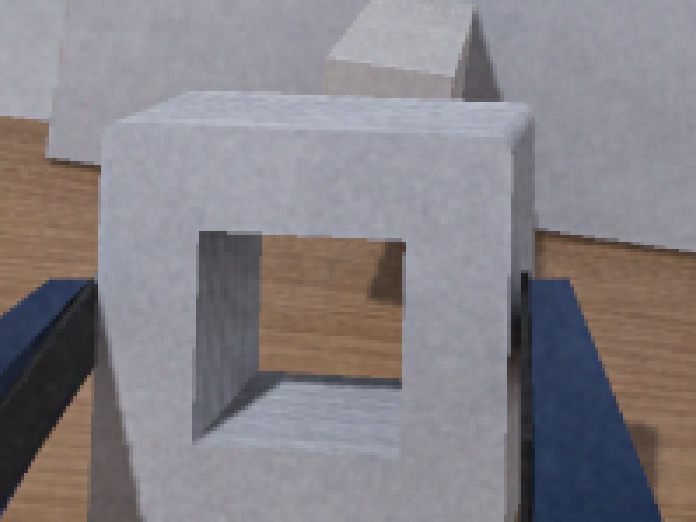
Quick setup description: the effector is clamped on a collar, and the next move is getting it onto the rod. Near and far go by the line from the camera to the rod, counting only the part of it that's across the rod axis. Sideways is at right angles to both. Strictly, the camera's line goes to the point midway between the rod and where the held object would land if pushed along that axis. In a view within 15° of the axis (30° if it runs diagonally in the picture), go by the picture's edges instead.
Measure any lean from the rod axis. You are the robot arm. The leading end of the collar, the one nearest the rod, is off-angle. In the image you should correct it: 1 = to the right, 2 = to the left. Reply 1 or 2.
2
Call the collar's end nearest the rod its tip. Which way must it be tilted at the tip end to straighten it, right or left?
left
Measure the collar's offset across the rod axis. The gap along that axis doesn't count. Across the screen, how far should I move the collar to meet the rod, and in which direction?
4.1 mm to the left
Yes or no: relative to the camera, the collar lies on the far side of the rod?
Yes
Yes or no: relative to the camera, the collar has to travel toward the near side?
Yes
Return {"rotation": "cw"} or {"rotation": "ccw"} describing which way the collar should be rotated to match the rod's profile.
{"rotation": "cw"}
